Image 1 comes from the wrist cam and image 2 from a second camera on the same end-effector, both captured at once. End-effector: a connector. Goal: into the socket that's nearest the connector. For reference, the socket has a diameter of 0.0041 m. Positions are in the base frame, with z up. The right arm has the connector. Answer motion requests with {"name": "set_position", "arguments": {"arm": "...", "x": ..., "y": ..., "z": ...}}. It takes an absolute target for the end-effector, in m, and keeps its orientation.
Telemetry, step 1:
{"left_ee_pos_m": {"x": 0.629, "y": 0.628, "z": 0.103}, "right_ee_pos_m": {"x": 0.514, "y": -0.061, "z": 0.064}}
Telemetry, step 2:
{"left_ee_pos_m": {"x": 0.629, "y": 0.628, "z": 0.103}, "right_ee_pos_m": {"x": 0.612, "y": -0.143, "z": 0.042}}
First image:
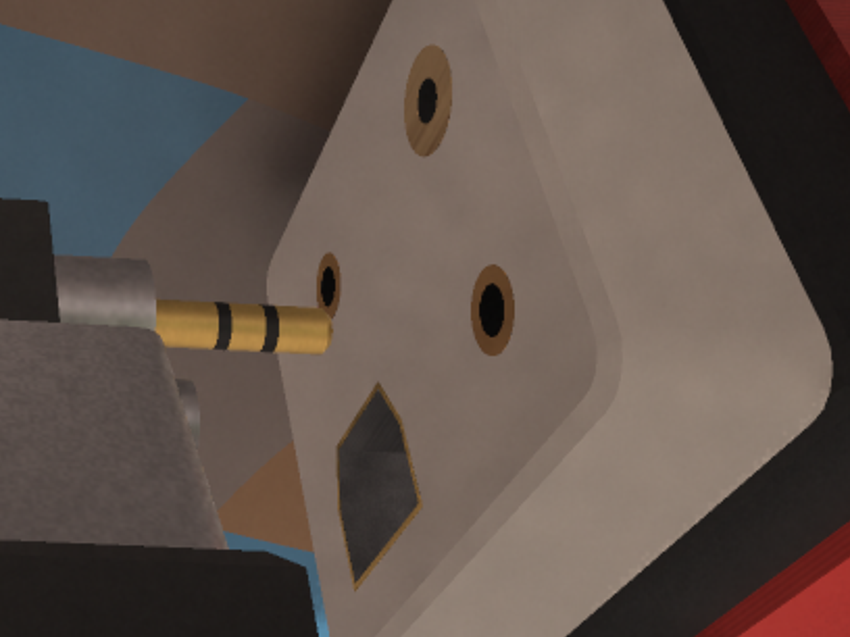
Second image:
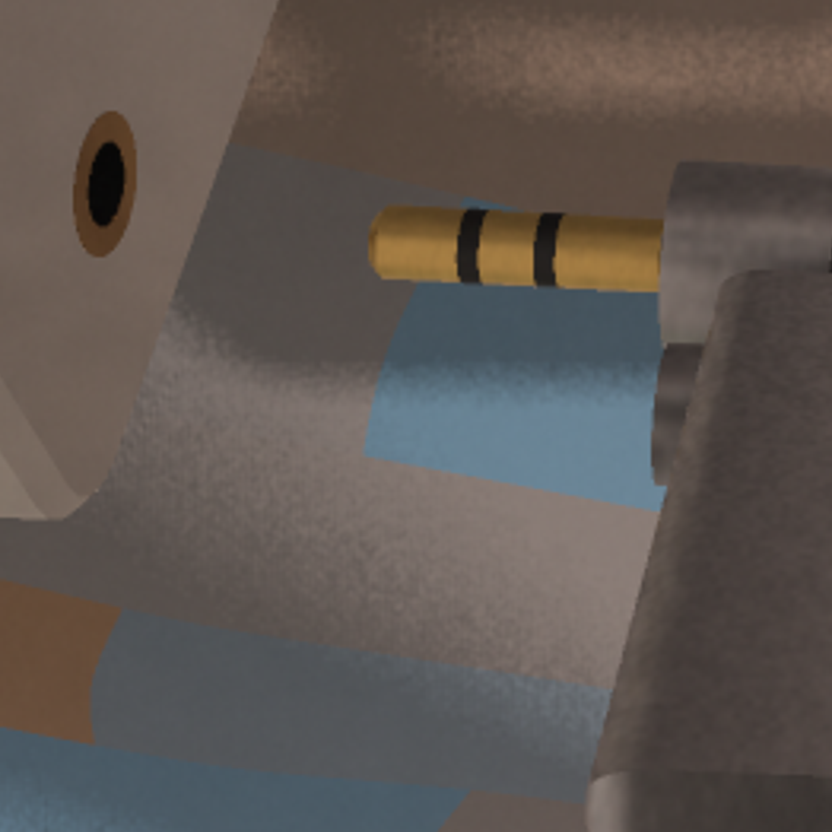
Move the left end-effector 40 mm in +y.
{"name": "set_position", "arguments": {"arm": "left", "x": 0.629, "y": 0.668, "z": 0.103}}

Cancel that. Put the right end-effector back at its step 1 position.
{"name": "set_position", "arguments": {"arm": "right", "x": 0.514, "y": -0.061, "z": 0.064}}
